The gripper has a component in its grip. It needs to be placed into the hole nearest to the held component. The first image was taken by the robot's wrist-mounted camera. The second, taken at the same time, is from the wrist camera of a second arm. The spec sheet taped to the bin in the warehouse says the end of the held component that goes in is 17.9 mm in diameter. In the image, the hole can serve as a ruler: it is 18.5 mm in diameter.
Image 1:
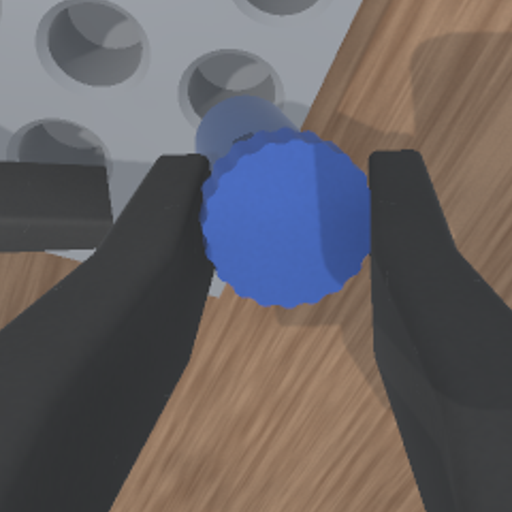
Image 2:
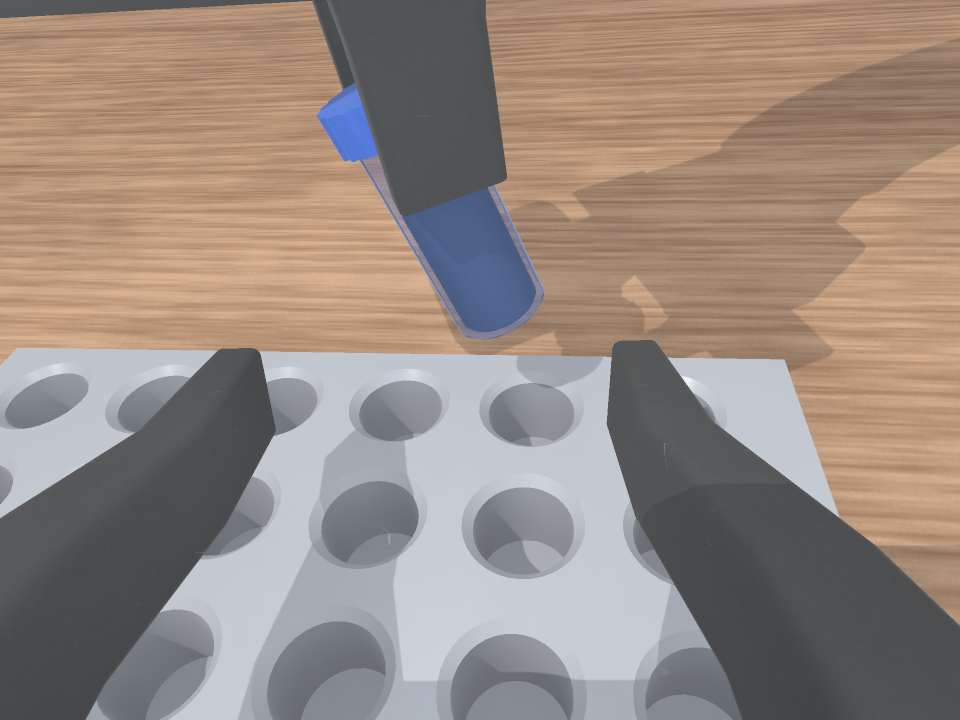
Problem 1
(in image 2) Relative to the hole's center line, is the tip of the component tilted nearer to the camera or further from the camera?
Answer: nearer
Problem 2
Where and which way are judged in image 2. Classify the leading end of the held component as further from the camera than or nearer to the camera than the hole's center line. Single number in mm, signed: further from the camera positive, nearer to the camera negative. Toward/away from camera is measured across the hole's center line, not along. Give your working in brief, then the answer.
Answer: Image 2: tip at (502, 311), hole at (531, 406)
Image 1: tip at (244, 143), hole at (231, 97)
Let g be the gap along the axis, d the offset away from image 2's camera, and s the offset to the right in image 2
s ≈ -4.8 mm
In image 2 it looks 18.3 mm out along the axis: 0.69 g + 0.72 d + 0.02 s = 18.3
In image 1 it looks 2.9 mm across the axis (right is positive): 0.99 d - 0.17 s = 2.9
Solving: g = 24.5 mm, d = 2.1 mm
Answer: +2.1
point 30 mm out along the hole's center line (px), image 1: (225, 179)
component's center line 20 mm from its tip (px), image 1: (261, 171)
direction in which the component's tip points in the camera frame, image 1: [-0.25, -0.26, 0.93]
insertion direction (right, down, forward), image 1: [-0.08, -0.56, 0.82]
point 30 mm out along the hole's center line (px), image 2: (526, 292)
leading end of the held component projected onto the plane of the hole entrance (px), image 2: (508, 400)
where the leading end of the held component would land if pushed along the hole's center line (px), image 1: (247, 80)
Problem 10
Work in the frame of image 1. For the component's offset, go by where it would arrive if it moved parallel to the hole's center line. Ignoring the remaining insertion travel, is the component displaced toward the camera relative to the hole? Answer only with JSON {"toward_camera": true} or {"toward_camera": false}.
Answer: {"toward_camera": true}
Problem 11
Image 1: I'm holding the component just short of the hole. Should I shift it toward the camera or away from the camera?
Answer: I should shift it away from the camera.
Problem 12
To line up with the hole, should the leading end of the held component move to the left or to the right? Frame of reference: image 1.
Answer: left
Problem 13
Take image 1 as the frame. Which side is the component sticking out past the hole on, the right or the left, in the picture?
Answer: right
